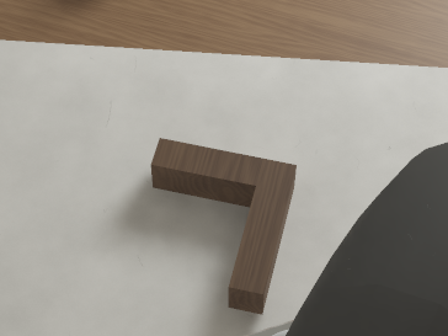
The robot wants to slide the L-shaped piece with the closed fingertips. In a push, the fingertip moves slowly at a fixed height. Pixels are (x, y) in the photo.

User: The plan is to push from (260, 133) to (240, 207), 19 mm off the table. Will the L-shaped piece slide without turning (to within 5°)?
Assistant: Yes

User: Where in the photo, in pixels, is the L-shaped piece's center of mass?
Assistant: (239, 208)

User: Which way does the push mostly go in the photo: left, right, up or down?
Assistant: down
